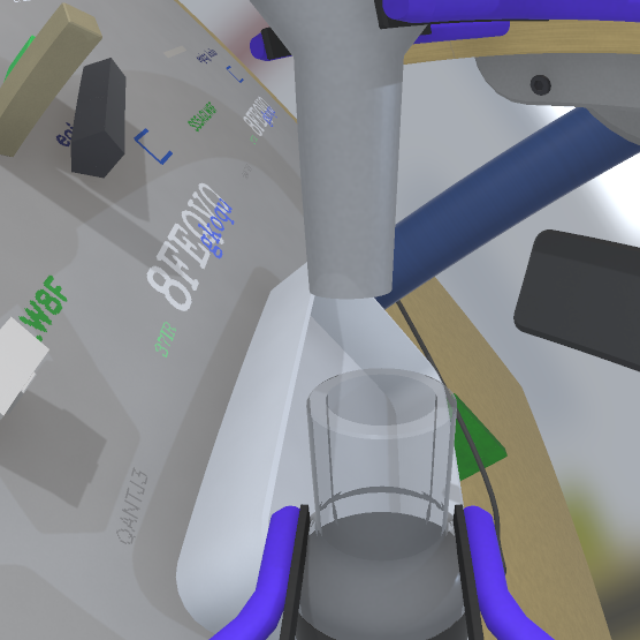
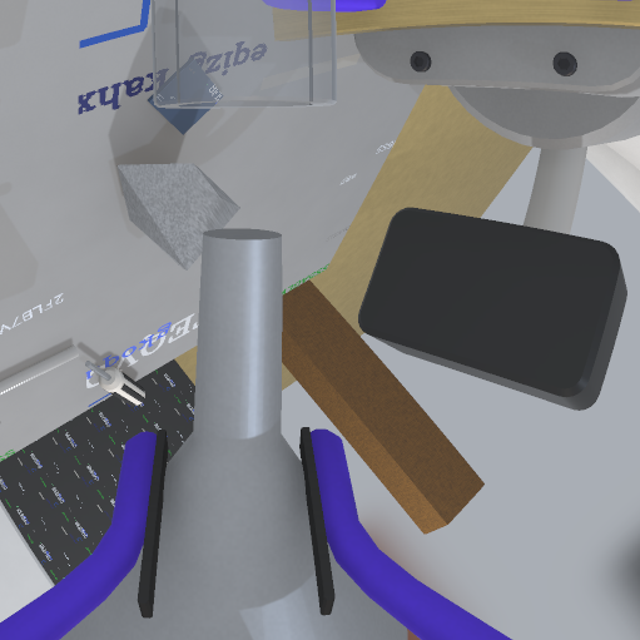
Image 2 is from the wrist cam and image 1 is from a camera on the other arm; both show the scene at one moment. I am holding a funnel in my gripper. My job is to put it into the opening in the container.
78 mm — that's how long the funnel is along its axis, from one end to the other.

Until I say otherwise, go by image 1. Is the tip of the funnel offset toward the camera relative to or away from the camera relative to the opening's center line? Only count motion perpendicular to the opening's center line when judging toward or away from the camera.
Toward

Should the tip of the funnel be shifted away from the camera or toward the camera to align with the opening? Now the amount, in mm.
Away, 3 mm

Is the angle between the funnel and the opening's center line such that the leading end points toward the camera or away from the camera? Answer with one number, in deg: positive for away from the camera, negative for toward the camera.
-3

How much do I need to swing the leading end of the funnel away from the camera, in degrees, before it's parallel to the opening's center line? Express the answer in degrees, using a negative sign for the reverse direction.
3

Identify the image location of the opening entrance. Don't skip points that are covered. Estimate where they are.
[381, 397]

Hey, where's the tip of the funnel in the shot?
[350, 289]

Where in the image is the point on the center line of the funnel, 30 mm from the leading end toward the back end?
[348, 52]

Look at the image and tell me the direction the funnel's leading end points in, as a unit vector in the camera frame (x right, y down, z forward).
[0.00, 0.90, 0.44]

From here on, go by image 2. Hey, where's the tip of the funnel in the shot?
[242, 233]

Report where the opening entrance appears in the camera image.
[245, 104]

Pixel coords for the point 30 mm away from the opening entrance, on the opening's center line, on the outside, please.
[248, 340]

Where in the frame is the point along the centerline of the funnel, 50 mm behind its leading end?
[233, 542]

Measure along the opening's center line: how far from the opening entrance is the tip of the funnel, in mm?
17 mm

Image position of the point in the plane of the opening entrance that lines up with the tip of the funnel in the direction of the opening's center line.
[240, 106]

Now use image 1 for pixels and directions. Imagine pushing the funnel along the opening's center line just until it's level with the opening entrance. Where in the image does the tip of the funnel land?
[353, 406]
